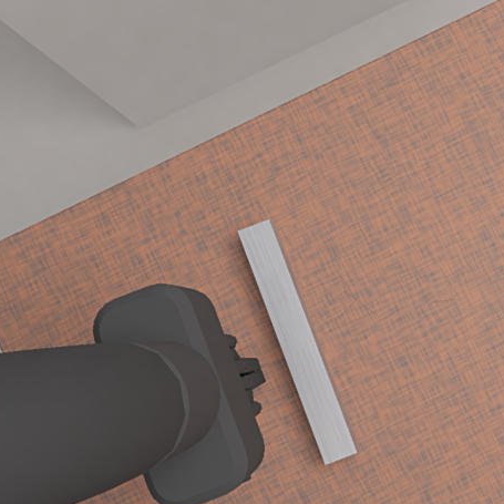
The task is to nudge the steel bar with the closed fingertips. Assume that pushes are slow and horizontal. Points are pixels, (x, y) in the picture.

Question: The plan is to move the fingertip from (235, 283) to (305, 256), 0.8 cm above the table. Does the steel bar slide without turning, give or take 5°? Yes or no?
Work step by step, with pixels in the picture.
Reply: In the picture, it goes mostly right.
The center of mass is at (299, 340).
The push's line passes above the center of mass.
Pushing right, above the center of mass, turns it clockwise.
Answer: No
